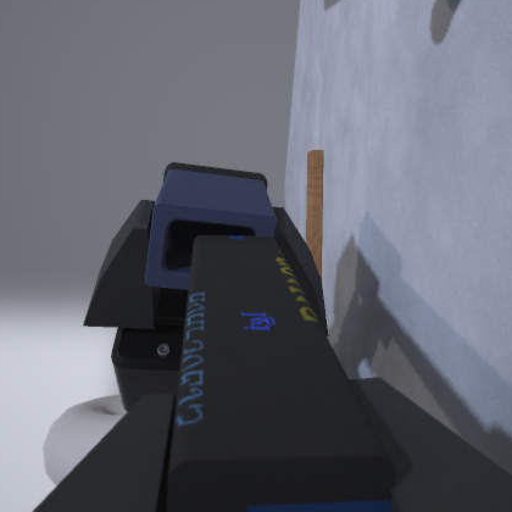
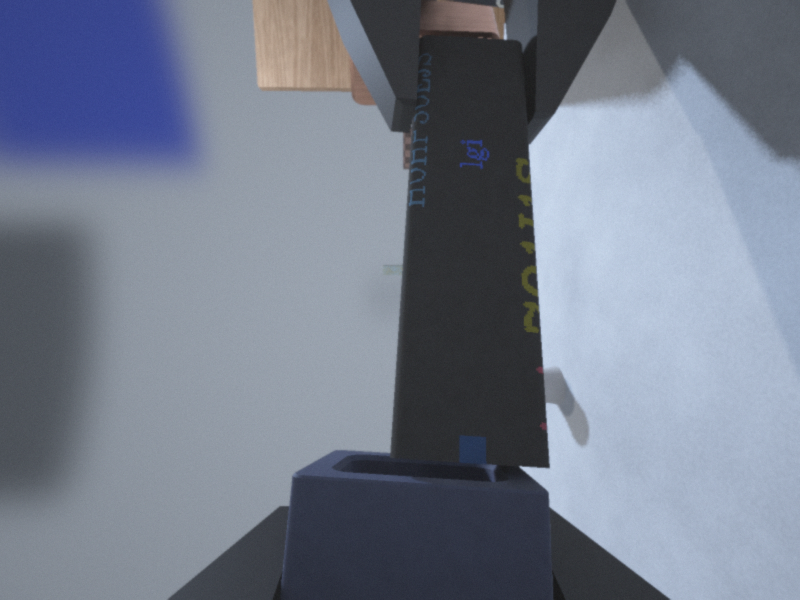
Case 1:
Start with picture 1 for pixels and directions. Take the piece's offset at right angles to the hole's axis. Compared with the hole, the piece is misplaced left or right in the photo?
Right
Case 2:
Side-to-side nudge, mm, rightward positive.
-8.0 mm
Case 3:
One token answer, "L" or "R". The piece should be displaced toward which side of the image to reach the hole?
L
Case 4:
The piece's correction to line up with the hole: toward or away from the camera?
Toward
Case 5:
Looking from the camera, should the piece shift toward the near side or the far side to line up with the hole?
Near side
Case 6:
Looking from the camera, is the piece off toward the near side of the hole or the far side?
Far side
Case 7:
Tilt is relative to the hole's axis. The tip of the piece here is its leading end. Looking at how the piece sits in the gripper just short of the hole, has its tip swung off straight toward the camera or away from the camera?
Its tip has swung 7° away from the camera.
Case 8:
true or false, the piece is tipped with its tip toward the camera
false
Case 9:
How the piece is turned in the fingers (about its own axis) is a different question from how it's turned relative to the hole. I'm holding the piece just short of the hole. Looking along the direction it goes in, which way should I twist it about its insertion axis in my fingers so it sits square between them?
Counterclockwise
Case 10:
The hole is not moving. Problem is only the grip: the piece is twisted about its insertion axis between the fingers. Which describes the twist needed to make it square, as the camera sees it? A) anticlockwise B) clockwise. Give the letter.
A
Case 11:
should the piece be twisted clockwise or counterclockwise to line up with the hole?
clockwise
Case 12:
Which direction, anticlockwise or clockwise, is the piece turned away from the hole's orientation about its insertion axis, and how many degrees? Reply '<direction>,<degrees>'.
anticlockwise,5
